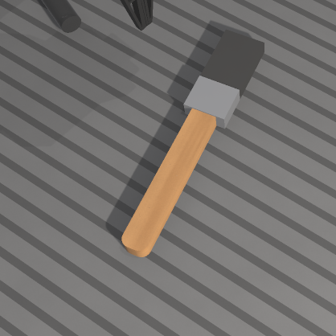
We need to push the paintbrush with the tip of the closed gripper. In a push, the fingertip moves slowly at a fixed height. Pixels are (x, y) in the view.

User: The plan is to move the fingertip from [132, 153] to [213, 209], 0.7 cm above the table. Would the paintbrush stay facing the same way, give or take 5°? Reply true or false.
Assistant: false
